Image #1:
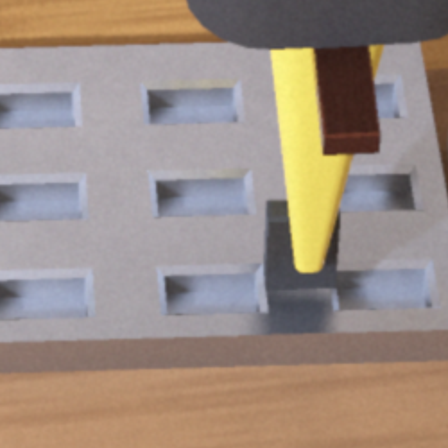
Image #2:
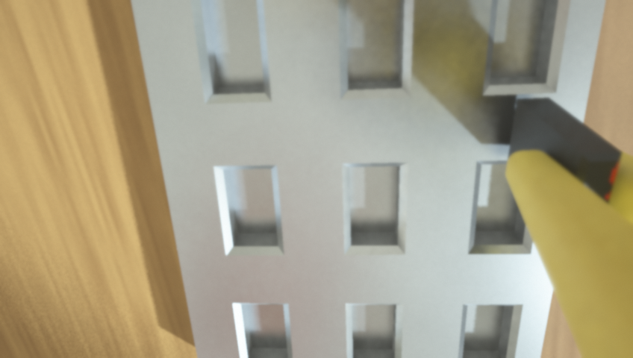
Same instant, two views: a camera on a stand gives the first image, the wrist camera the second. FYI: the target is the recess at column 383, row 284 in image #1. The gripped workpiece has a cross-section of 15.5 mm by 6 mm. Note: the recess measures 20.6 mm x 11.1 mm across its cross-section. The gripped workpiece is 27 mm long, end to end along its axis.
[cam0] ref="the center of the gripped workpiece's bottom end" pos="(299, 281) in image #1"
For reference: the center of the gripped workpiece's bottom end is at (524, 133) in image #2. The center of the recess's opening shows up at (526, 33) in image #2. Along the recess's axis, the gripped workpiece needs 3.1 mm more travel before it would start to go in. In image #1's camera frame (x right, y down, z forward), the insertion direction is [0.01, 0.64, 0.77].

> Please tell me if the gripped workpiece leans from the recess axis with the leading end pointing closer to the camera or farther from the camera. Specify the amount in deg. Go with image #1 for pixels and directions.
4 degrees farther
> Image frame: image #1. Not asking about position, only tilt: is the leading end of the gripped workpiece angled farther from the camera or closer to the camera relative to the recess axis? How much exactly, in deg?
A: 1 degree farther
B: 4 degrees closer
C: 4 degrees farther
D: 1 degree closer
C
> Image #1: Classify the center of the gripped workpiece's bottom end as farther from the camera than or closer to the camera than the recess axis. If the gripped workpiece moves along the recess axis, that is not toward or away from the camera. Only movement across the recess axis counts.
closer
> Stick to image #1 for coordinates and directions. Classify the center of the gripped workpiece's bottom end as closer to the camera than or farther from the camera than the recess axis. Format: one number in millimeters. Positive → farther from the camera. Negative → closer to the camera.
-5
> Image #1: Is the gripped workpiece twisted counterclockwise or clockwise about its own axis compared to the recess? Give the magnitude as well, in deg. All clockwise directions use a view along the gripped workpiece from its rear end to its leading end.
1 degree clockwise
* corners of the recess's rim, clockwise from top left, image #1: (334, 266), (426, 264), (432, 302), (339, 305)
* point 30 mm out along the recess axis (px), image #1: (397, 195)
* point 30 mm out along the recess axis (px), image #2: (600, 68)
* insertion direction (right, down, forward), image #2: [0.07, -0.41, 0.91]
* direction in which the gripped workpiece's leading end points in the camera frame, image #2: [0.00, -0.45, 0.89]
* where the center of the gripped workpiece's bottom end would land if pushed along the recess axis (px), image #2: (519, 128)
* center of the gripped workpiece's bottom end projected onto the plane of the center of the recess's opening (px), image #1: (298, 290)
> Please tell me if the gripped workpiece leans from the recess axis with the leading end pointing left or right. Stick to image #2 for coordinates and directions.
left
